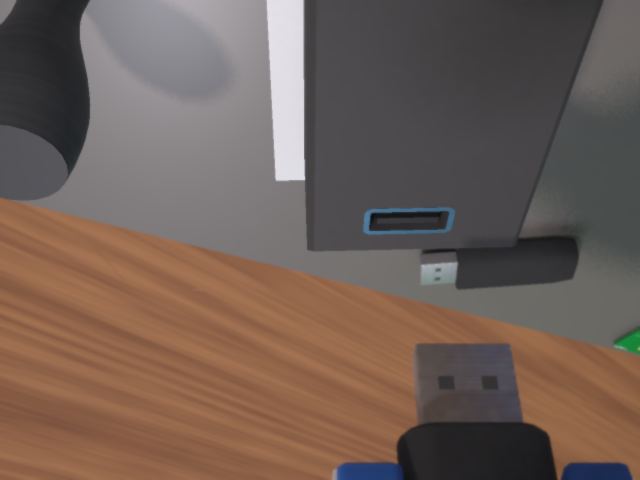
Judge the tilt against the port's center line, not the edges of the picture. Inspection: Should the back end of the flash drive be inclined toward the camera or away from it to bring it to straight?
The back end should be inclined 3° away from the camera.
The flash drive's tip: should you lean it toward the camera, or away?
toward
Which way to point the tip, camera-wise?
Toward the camera.
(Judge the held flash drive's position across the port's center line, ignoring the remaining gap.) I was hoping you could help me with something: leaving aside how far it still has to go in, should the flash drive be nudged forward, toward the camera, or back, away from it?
back
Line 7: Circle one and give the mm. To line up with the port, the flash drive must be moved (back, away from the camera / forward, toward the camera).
Back, away from the camera, 7 mm
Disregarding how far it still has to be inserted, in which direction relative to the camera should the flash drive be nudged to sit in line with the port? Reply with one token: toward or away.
away
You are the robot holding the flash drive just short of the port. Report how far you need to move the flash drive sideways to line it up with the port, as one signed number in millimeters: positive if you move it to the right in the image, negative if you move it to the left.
-5 mm
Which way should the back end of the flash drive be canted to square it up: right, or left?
It should be canted right.
